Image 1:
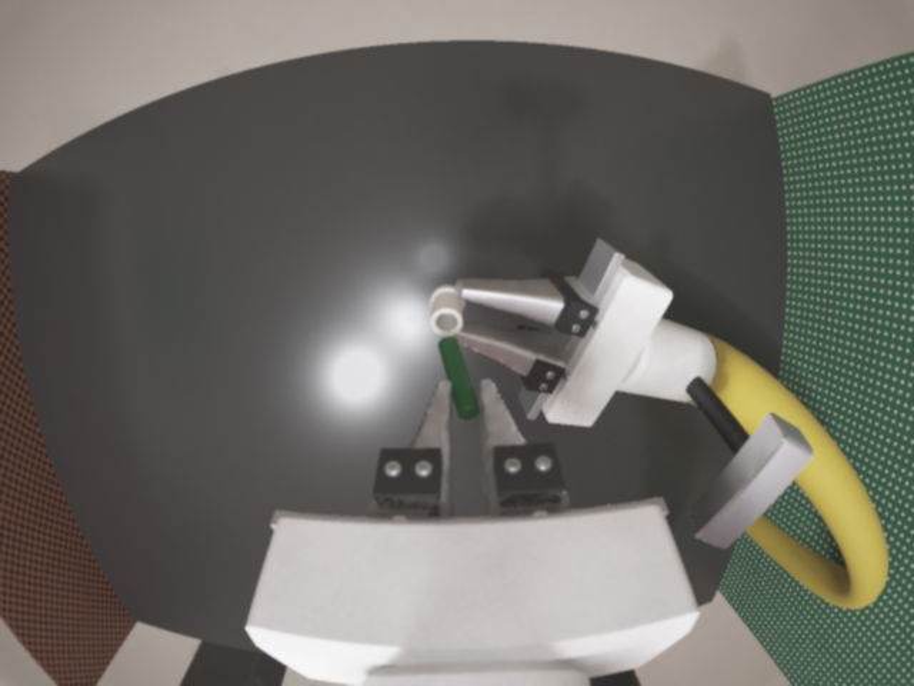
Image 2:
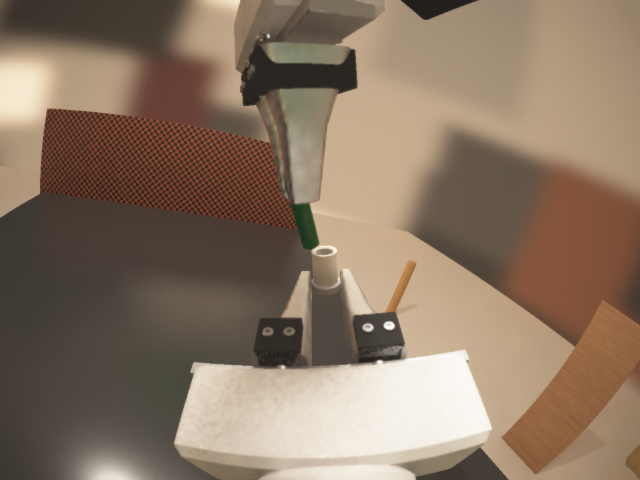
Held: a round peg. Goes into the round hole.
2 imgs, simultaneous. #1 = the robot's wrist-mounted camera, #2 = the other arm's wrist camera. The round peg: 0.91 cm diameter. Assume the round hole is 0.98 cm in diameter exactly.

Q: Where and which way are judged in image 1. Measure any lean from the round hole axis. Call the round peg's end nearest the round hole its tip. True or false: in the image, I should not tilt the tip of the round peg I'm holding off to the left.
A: True
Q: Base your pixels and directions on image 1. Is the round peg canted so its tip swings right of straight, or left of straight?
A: Left
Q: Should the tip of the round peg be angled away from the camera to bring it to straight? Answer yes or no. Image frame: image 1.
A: yes
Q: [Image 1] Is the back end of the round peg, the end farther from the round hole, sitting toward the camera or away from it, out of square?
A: Away from it
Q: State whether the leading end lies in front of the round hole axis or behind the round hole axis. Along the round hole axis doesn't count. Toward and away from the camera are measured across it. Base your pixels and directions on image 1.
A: Behind
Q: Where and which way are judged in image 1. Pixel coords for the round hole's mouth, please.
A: [446, 322]
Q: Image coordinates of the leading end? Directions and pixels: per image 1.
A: [447, 341]
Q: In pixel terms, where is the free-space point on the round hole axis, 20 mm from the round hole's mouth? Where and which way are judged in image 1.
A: [445, 346]
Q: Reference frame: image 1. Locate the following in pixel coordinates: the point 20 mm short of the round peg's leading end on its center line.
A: [457, 375]
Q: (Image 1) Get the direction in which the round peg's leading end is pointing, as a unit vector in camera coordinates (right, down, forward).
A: [-0.23, -0.69, 0.69]
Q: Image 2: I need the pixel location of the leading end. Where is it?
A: [311, 245]
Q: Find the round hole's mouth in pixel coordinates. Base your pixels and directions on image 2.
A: [324, 250]
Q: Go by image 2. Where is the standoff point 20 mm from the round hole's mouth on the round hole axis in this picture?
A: [322, 215]
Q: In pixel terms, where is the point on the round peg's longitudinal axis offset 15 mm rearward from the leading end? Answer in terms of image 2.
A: [305, 222]
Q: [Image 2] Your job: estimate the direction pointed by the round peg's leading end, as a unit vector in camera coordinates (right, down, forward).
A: [0.19, 0.77, 0.62]
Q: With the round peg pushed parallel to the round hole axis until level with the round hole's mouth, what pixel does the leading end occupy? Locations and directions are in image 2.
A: [312, 253]
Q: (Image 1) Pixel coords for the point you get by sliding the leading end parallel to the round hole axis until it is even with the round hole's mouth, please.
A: [447, 336]
